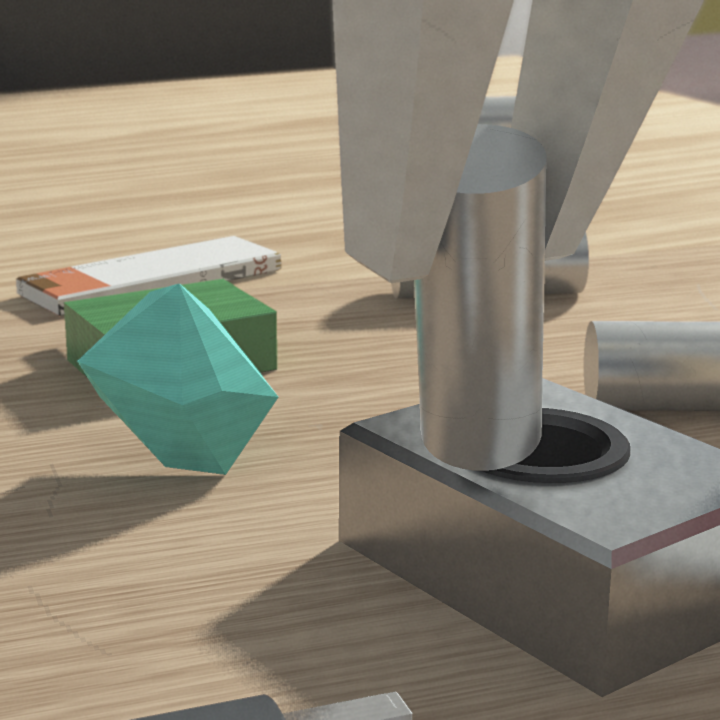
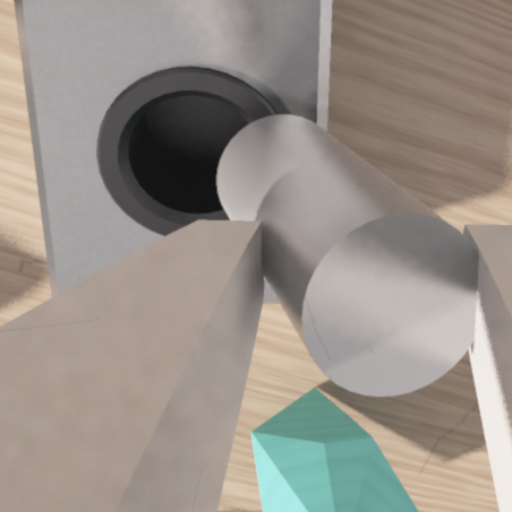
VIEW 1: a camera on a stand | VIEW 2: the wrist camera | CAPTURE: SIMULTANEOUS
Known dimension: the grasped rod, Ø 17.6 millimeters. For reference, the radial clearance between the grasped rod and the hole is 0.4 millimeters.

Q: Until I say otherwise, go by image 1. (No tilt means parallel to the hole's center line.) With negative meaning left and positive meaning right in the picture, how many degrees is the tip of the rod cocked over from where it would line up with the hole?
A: 2°
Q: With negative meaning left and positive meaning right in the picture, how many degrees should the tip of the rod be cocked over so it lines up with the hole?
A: -2°
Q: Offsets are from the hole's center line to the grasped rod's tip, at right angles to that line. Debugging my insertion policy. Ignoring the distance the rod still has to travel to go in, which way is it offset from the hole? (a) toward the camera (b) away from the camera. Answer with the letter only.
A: a
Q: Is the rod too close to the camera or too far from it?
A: Too close
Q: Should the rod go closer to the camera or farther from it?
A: Farther
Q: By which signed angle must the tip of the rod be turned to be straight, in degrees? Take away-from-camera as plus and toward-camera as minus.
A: -18°
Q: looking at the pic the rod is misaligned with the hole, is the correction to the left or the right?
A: to the right
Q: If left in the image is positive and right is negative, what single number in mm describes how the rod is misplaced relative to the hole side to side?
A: +9 mm
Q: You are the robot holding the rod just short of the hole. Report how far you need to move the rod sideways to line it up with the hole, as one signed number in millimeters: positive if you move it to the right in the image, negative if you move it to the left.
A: +9 mm
